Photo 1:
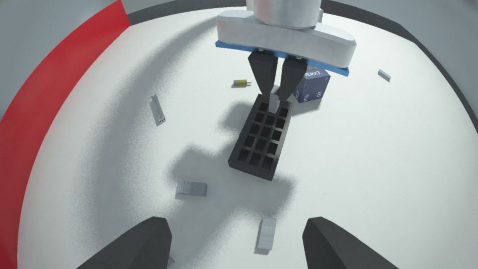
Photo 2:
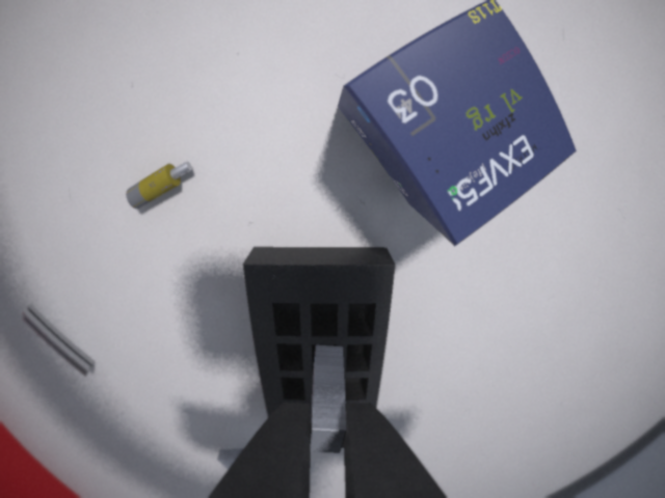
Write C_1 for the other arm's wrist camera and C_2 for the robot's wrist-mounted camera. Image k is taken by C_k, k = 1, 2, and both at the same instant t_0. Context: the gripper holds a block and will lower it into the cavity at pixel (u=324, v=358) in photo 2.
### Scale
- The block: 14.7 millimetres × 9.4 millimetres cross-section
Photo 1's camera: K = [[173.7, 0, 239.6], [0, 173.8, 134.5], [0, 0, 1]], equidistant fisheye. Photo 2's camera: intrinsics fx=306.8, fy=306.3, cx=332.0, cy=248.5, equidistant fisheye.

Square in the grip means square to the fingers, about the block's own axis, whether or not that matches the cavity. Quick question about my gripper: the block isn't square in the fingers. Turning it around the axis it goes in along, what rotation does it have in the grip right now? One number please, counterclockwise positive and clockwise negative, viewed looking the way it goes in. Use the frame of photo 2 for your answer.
-5°

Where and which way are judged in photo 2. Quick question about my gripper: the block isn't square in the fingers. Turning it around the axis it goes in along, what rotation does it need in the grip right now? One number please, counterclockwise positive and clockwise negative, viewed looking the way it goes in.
5°

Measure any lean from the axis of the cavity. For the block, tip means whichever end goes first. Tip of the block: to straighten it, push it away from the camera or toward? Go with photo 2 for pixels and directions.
Away

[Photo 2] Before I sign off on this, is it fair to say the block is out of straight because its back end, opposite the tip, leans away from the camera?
Yes

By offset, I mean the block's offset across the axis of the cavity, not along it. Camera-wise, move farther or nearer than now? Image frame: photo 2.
Farther

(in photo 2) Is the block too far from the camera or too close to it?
Too close to the camera, by 10.6 mm.

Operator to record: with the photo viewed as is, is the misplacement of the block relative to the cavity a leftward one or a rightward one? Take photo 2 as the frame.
Rightward

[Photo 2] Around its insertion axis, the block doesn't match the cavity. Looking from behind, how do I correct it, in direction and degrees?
Counter-clockwise by 5°

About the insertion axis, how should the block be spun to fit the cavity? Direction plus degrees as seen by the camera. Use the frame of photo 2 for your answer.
CCW 5°

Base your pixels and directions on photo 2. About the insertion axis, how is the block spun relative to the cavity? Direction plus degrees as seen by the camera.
CW 5°
